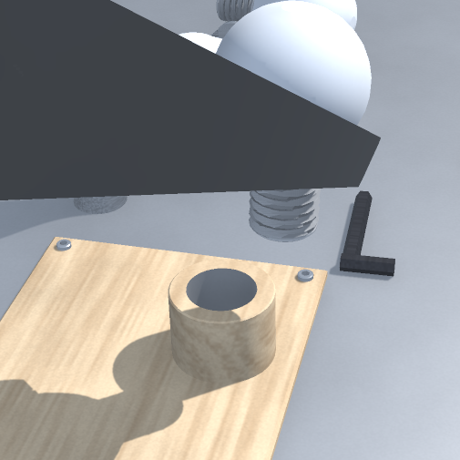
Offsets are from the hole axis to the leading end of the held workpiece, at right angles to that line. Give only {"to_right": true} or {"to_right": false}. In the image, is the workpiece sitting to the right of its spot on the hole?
{"to_right": true}
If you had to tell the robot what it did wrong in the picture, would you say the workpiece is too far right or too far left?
I'd say it's too far right.
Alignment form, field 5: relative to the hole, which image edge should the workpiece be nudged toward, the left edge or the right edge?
Left edge
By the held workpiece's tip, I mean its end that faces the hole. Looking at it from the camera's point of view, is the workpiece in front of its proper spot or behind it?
front
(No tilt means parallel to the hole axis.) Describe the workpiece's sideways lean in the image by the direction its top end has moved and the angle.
Right, 2°
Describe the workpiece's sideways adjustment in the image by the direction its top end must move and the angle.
Left, 2°
